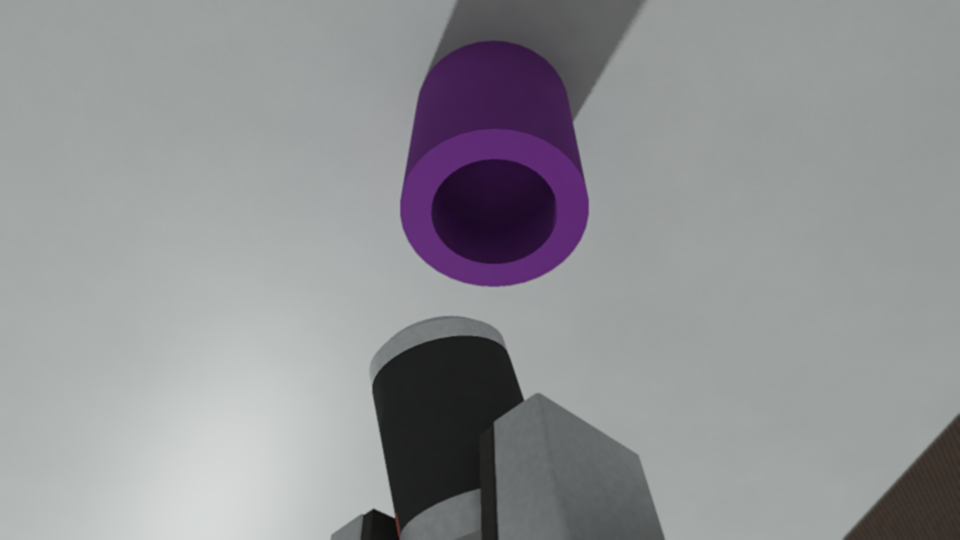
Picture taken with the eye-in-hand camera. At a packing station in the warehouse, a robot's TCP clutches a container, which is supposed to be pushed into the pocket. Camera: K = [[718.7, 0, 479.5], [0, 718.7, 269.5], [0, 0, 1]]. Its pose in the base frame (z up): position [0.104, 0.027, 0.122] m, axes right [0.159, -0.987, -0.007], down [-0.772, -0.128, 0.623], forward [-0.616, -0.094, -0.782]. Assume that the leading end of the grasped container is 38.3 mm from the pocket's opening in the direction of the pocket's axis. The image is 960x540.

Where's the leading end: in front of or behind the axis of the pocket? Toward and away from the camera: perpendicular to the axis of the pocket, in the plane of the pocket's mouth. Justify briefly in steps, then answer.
Leading end at (435, 349), pocket at (494, 214)
Gap along the axis ≈ 38.3 mm
Pushed straight in, it lands at (446, 206)
Its miss has a component of 6.0 px toward the viewer
Scale that way ≈ 4.36 px/mm
Offset = 6.0 / 4.36 = 1.4 mm
Final answer: In front
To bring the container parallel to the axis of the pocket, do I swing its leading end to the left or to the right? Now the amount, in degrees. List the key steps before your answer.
Leading end at (435, 349)
20 mm back along its center line: (467, 473)
If it were straight, that would be at (426, 461)
The difference has a component of 40.7 px to the right
At about 7.73 px/mm, that's 40.7 / 7.73 = 5.3 mm
Its tail end leans asin(5.3 / 20) = 15° that way, so its leading end points to the left
Final answer: 15° right
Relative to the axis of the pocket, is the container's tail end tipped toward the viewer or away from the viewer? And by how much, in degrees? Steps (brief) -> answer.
If it were straight, the container would be seen about 45° from end-on
It's seen about 57° from end-on
Its tail end leans 57 - 45 = 12° away from the viewer, so its leading end points toward the viewer
Final answer: 12° away
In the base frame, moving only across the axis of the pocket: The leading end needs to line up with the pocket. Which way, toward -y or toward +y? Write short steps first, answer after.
Move to the right ≈ 9.2 mm, along [0.13, -0.99, 0.00]
Move away from the viewer ≈ 1.4 mm, along [-0.99, -0.13, 0.00]
y: 9.2 × -0.99 + 1.4 × -0.13 = -9.3 mm
Final answer: -y
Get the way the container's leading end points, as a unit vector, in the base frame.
[0.17, 0.29, -0.94]
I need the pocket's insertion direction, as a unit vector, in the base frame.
[0.00, 0.00, -1.00]
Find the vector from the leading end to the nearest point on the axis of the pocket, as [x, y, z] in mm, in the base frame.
[-0.2, -9.3, 0.0]
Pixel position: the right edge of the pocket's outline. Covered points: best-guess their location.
(557, 216)
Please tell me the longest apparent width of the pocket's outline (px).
126
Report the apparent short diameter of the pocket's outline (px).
104
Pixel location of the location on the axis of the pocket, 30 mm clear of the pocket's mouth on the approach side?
(496, 320)
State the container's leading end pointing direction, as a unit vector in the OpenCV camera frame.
[-0.25, -0.75, 0.61]
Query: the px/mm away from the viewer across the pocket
4.3
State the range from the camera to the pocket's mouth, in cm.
13.8 cm
